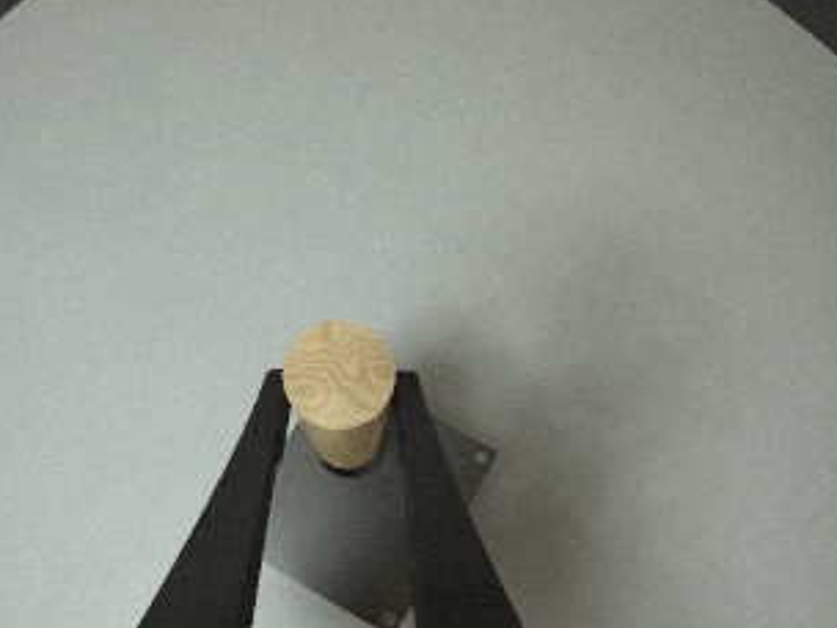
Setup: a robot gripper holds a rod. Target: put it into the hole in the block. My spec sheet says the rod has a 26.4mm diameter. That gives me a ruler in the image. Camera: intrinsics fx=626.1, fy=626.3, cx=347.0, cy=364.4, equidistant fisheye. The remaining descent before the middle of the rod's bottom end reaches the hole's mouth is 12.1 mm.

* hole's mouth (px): [351, 444]
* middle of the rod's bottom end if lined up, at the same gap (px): [350, 440]
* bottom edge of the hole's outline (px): [351, 476]
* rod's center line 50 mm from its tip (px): [344, 411]
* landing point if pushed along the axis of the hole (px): [347, 439]
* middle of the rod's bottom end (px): [347, 435]
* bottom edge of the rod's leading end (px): [347, 468]

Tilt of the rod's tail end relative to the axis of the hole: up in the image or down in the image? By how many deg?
0°
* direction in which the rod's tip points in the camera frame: [0.02, 0.25, 0.97]

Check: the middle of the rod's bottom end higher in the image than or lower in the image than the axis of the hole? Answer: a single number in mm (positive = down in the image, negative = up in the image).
-2

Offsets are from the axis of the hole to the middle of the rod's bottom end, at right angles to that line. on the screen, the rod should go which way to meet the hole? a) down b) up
a
